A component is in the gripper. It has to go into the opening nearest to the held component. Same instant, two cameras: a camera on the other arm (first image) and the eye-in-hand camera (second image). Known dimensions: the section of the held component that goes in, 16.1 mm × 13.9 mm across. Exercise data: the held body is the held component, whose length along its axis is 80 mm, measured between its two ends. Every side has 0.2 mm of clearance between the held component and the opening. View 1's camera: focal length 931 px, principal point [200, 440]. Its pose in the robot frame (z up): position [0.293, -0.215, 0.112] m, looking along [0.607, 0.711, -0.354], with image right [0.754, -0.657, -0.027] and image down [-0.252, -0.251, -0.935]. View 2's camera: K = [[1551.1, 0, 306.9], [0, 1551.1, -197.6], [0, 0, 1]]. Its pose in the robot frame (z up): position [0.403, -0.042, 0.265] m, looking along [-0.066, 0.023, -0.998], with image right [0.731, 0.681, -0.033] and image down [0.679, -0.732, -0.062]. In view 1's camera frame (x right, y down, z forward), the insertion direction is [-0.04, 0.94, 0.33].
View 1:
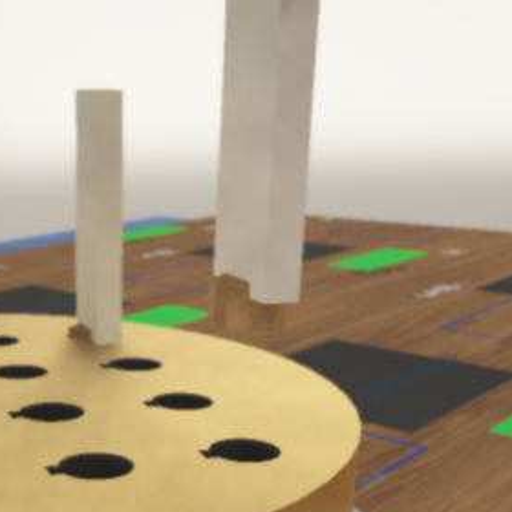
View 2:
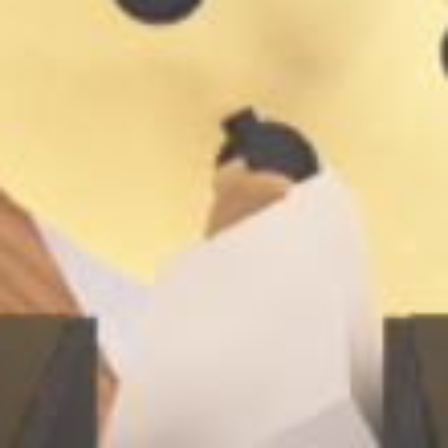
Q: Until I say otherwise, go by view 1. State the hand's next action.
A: It's lined up and straight, so push it straight in.
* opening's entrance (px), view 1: [244, 450]
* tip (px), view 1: [252, 325]
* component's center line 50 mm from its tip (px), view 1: [267, 61]
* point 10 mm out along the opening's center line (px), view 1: [247, 405]
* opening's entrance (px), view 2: [267, 174]
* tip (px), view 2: [262, 225]
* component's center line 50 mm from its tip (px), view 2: [247, 369]
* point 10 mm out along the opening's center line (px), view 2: [265, 191]
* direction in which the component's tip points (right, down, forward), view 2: [0.00, 0.00, 1.00]
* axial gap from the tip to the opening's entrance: 27 mm
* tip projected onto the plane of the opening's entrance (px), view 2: [267, 174]
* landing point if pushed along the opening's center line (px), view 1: [244, 449]

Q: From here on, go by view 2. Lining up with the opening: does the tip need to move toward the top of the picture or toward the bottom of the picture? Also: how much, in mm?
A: 0 mm
